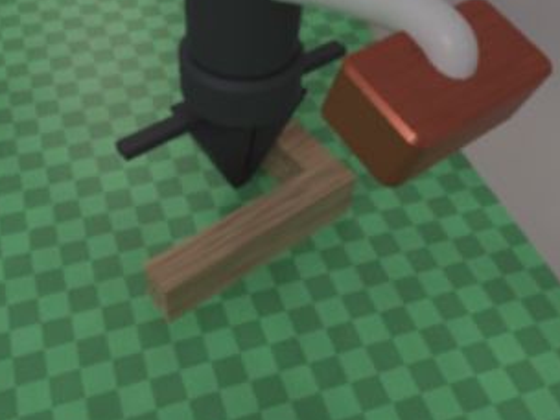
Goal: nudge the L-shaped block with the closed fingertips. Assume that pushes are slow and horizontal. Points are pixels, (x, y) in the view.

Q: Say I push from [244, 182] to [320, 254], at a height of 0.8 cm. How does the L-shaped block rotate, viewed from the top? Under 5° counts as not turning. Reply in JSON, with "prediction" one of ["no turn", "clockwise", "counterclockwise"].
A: {"prediction": "no turn"}
